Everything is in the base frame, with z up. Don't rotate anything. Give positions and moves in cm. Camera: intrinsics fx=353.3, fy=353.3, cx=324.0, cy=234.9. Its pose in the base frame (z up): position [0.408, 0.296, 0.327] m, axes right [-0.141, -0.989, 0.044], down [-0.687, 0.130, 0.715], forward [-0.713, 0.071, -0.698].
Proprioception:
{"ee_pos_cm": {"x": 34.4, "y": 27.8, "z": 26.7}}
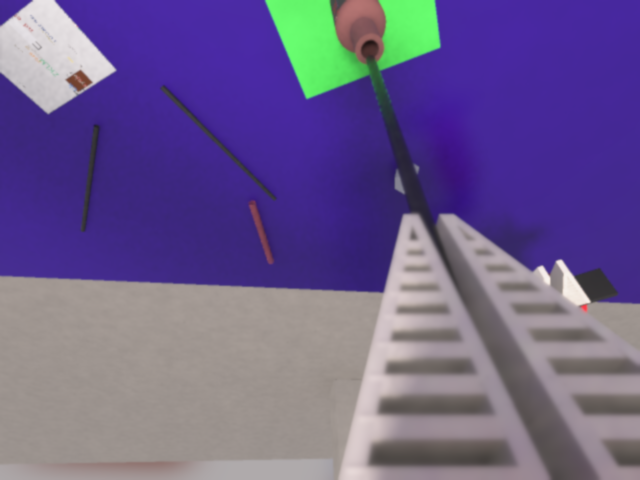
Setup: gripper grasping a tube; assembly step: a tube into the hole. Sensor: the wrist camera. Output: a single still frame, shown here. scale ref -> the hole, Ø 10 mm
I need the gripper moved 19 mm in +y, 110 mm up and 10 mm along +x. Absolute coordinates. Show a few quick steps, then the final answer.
Now at {"x": 34.4, "y": 27.8, "z": 26.7}
Move by {"x": 1.0, "y": 1.9, "z": 11.0}
x: 34.4 + 1.0 = 35.4
y: 27.8 + 1.9 = 29.7
z: 26.7 + 11.0 = 37.7
So: {"x": 35.4, "y": 29.7, "z": 37.7}
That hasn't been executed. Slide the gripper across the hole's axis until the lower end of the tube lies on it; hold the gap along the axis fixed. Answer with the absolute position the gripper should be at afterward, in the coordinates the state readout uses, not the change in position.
{"x": 34.5, "y": 27.7, "z": 26.7}
